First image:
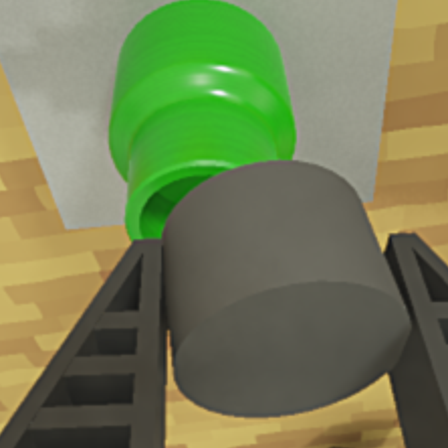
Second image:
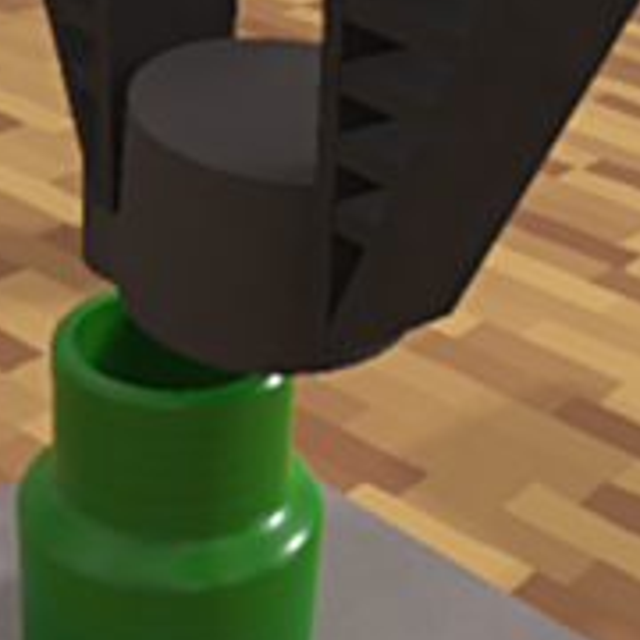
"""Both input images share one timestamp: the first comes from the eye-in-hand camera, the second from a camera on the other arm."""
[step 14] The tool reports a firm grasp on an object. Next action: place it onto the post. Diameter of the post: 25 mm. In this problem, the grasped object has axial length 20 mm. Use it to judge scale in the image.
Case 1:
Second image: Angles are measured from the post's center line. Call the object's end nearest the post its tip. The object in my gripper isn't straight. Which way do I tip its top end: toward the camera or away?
Away from the camera.
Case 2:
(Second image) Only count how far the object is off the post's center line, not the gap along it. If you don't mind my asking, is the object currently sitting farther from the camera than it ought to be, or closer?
closer
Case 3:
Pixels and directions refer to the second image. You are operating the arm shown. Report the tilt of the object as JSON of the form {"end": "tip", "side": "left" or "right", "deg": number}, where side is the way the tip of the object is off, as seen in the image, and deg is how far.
{"end": "tip", "side": "left", "deg": 3}
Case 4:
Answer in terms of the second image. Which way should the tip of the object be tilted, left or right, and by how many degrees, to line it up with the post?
Right, 3 degrees
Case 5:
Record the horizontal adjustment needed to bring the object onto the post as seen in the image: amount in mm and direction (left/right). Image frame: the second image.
8.8 mm left
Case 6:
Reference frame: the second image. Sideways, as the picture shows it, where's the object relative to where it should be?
Too far right
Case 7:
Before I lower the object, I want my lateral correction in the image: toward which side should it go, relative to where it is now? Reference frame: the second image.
The left.
